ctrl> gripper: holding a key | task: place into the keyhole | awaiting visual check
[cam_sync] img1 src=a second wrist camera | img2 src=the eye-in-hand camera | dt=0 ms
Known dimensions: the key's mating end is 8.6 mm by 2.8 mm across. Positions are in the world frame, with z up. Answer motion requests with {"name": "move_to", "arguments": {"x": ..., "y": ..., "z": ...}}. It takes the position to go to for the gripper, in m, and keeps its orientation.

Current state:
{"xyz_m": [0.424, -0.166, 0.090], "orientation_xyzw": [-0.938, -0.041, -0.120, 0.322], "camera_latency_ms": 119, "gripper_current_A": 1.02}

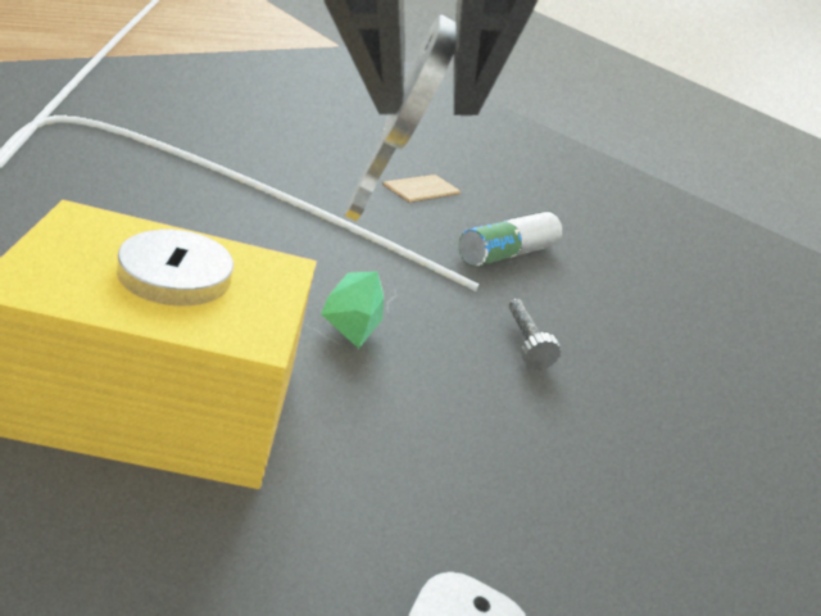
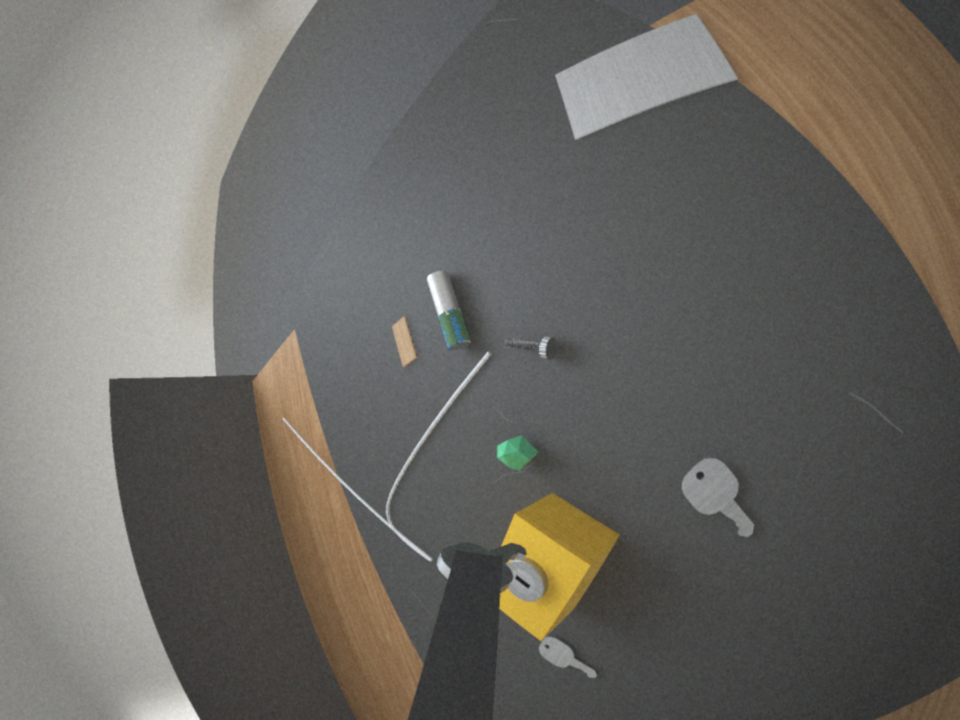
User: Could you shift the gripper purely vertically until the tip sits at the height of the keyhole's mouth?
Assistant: {"name": "move_to", "arguments": {"x": 0.424, "y": -0.166, "z": 0.070}}
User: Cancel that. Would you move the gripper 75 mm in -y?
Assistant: {"name": "move_to", "arguments": {"x": 0.424, "y": -0.241, "z": 0.090}}
